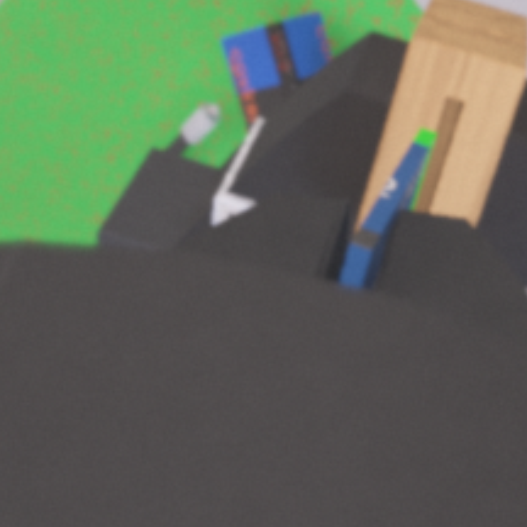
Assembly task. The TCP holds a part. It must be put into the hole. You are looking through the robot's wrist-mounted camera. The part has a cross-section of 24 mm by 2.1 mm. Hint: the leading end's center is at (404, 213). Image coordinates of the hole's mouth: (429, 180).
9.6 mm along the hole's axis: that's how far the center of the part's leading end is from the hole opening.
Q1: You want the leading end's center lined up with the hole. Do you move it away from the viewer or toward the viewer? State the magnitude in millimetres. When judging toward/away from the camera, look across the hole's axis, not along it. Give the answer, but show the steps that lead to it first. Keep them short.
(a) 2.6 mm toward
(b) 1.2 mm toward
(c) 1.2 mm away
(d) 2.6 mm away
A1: Leading end at (404, 213), hole at (429, 180)
Gap along the axis ≈ 9.6 mm
Pushed straight in, it lands at (413, 183)
Its miss has a component of 7.8 px away from the viewer
Scale that way ≈ 6.74 px/mm
Offset = 7.8 / 6.74 = 1.2 mm
Final answer: b

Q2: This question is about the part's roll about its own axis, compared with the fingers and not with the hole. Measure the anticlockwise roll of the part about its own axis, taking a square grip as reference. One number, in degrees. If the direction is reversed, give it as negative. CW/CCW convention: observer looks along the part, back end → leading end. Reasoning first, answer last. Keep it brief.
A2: Across its leading end, its midline runs from (396, 210) to (411, 216)
Square in the fingers, that would run from (396, 211) to (412, 214)
So it's rolled about 10° clockwise
Final answer: -10

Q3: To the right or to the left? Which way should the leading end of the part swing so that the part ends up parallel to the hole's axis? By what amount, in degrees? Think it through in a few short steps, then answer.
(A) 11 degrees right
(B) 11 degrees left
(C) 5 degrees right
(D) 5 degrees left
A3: Leading end at (404, 213)
10 mm back along its center line: (385, 248)
If it were straight, that would be at (393, 249)
The difference has a component of 7.5 px to the left
At about 8.57 px/mm, that's 7.5 / 8.57 = 0.9 mm
Its back end leans asin(0.9 / 10) = 5° that way, so its leading end points to the right
Final answer: D

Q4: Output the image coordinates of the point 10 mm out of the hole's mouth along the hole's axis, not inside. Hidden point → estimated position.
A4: (421, 211)

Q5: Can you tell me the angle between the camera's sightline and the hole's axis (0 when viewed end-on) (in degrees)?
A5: 24 degrees

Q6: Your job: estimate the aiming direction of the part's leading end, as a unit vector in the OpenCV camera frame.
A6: [0.23, -0.31, 0.92]
